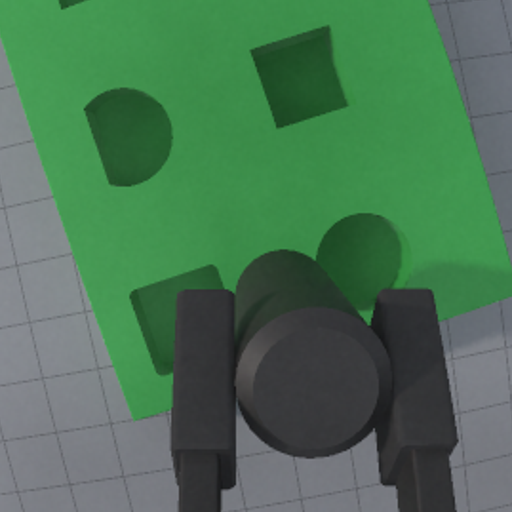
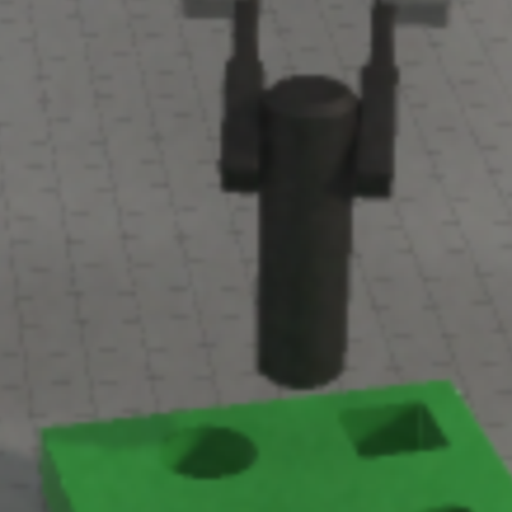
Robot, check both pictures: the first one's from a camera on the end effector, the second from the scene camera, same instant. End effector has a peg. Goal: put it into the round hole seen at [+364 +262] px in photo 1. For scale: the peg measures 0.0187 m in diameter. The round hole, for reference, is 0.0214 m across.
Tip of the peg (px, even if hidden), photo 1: (283, 296)
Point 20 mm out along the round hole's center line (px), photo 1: (382, 273)
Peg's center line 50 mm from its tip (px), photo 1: (307, 364)
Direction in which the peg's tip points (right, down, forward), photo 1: [0.04, -0.17, 0.98]
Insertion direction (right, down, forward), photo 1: [0.04, -0.14, 0.99]
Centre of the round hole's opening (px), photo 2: (206, 452)
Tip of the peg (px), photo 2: (300, 373)
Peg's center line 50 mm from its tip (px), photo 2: (308, 144)
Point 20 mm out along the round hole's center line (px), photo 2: (207, 368)
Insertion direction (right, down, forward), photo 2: [-0.01, 0.80, 0.60]
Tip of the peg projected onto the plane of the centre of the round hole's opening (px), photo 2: (297, 444)
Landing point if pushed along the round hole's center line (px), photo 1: (278, 285)

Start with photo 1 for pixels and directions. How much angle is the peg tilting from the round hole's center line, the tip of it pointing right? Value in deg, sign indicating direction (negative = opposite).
0.0

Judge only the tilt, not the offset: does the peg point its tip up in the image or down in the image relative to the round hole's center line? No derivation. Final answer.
Up

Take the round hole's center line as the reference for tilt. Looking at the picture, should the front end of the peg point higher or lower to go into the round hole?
lower

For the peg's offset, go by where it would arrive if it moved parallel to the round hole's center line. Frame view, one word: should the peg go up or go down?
up

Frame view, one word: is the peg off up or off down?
down
